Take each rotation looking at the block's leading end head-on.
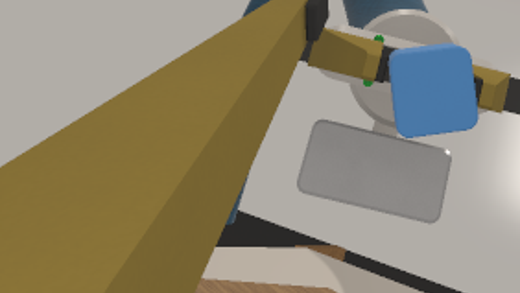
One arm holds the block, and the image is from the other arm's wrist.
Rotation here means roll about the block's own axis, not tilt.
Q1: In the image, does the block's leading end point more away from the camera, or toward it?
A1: Toward

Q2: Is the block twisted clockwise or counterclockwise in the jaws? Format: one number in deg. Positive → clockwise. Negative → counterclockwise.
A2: -21
